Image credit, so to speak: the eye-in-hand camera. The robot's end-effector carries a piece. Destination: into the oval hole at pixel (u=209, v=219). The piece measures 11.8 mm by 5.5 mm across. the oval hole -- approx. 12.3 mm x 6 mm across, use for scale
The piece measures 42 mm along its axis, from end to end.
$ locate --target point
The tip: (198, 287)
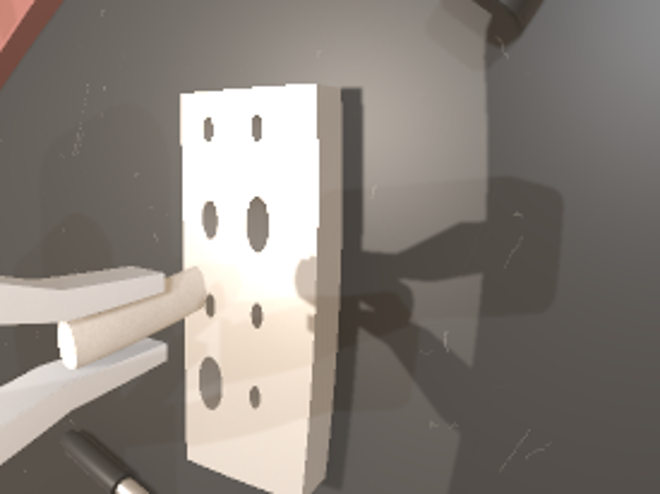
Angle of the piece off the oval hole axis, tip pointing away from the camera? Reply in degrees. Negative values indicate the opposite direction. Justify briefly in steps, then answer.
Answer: If it were straight, the piece would be seen about 41° from end-on
It's seen about 44° from end-on
Its tail end leans 44 - 41 = 3° farther from the camera, so its tip points closer to the camera
Final answer: -3

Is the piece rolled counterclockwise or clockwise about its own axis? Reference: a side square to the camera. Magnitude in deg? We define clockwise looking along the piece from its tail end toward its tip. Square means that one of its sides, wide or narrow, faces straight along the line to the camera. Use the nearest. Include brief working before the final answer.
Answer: Across its tip, its midline runs from (197, 267) to (199, 306)
Square to the camera, that would run from (189, 268) to (207, 306)
So it's rolled about 29° clockwise
Final answer: 29° clockwise

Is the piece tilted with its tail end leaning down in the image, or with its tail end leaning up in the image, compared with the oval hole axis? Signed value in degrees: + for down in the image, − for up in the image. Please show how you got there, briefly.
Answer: Tip at (198, 287)
30 mm back along its center line: (110, 327)
If it were straight, that would be at (109, 317)
The difference has a component of 10.7 px down in the image
At about 4.62 px/mm, that's 10.7 / 4.62 = 2.3 mm
Its tail end leans asin(2.3 / 30) = 4° that way, so its tip points up in the image
Final answer: 4

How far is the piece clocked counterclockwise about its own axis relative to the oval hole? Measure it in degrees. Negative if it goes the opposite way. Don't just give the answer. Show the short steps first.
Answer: Across its tip, its midline runs from (197, 267) to (199, 306)
Matched to the oval hole, that would run from (197, 267) to (199, 306)
So it's rolled about 0°
Final answer: 0

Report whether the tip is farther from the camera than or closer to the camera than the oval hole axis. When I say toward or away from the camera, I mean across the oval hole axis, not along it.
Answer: closer
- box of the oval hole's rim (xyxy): [202, 201, 217, 238]
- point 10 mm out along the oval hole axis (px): (189, 224)
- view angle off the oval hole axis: 38°
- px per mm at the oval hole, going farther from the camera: 2.5
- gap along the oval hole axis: 32.2 mm
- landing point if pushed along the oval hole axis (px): (265, 263)
